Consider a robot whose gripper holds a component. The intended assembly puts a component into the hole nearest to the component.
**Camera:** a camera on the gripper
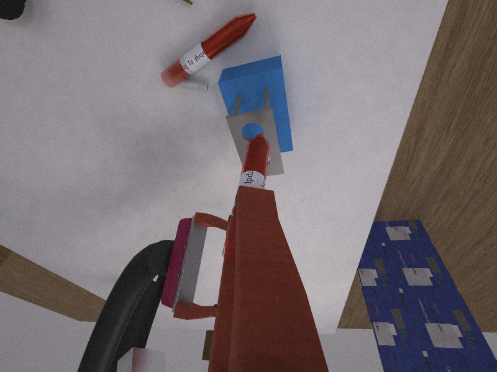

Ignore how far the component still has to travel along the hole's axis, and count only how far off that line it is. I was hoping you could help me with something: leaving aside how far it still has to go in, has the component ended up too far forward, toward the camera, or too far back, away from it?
forward
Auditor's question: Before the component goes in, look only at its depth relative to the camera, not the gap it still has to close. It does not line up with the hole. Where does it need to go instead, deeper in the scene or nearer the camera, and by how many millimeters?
Deeper in the scene, 3 mm
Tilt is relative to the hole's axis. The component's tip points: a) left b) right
b
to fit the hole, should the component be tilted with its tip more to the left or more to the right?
left
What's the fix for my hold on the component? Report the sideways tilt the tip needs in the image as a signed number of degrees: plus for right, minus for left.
-4°
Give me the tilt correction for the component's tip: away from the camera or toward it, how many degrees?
Toward the camera, 2°
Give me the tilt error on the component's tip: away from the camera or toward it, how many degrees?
Away from the camera, 2°
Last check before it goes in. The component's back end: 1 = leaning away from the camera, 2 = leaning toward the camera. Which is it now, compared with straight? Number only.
2
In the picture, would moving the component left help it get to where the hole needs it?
Yes
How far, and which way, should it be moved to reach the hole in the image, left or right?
7 mm left
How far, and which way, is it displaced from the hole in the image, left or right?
7 mm right
